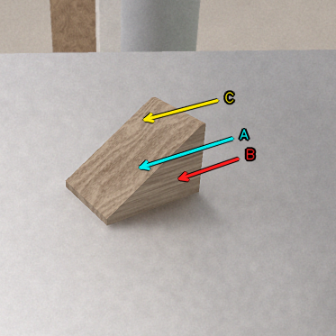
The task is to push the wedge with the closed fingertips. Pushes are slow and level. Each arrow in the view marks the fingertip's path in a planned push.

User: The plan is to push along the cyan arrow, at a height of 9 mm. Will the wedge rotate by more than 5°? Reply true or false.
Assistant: false
